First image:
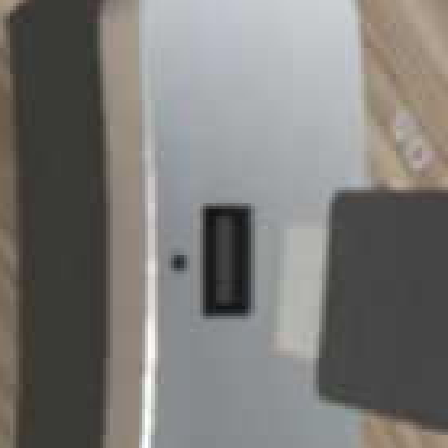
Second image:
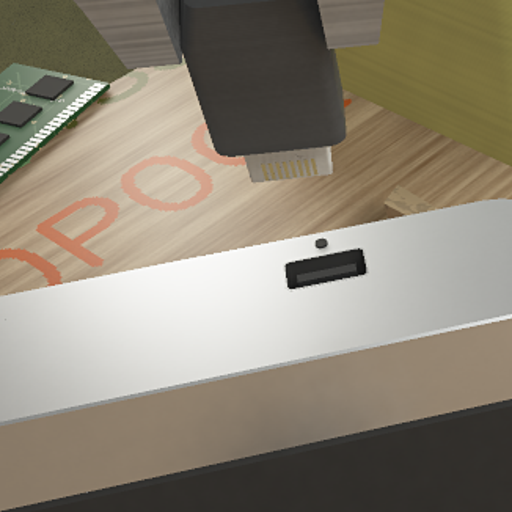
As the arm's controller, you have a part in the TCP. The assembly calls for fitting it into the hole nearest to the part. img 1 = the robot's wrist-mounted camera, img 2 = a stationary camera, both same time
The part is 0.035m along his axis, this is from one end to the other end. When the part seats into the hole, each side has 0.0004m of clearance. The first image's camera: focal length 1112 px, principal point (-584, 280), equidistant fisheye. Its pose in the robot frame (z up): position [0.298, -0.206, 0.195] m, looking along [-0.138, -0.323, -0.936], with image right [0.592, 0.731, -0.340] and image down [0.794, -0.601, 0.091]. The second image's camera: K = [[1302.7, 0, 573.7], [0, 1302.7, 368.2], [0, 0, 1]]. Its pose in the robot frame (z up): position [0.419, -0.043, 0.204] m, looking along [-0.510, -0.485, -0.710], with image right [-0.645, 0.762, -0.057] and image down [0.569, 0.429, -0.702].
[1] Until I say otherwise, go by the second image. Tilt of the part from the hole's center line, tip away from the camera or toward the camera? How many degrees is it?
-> 15 degrees away
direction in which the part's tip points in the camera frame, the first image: [0.08, -0.07, 0.99]
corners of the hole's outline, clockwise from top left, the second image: (284, 263), (362, 247), (367, 274), (288, 290)
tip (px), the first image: (301, 289)
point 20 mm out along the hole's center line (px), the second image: (298, 161)
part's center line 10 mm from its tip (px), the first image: (372, 298)
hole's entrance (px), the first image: (227, 261)
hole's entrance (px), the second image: (325, 268)
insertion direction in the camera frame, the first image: [0.34, -0.09, 0.94]
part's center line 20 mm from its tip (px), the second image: (265, 63)
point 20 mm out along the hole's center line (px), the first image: (302, 277)
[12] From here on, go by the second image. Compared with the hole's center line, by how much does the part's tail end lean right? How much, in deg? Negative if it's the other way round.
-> 0
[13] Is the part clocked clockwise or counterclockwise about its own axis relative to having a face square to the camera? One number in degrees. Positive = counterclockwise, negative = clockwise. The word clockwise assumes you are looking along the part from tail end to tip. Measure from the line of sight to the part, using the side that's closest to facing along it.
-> -8
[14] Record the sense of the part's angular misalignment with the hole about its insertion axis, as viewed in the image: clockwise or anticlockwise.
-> clockwise
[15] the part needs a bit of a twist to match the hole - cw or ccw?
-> ccw
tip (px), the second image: (291, 163)
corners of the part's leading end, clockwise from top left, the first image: (283, 223), (326, 228), (317, 352), (274, 351)
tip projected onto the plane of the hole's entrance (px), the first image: (227, 270)
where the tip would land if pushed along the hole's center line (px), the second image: (319, 270)
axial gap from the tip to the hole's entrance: 20 mm
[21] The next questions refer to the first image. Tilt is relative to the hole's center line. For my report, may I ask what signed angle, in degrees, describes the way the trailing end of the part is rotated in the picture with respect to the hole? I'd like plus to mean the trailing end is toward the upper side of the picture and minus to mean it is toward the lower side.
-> +4°
